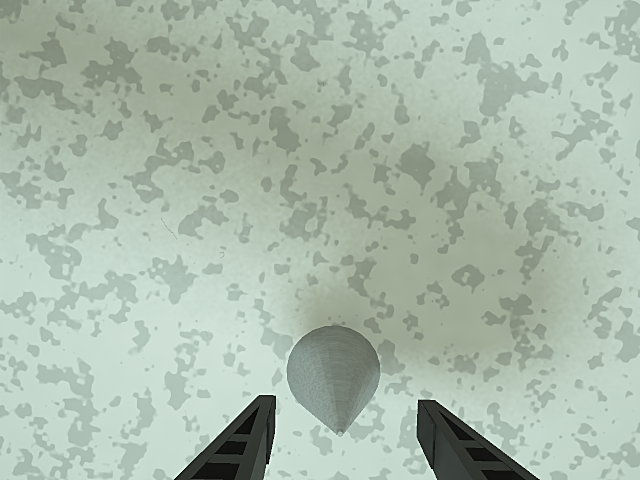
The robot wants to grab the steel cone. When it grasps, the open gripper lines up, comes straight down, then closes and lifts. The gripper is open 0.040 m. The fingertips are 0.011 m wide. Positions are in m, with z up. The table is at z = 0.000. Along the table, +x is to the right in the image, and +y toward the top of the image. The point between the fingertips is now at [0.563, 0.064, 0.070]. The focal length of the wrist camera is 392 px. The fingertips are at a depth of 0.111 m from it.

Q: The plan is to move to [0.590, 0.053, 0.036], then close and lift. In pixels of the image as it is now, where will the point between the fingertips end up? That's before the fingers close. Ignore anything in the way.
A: [410, 399]

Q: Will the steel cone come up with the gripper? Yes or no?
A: No

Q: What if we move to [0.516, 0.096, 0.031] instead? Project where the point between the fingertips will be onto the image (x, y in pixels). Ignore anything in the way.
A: [213, 281]

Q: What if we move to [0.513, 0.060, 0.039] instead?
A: [201, 383]
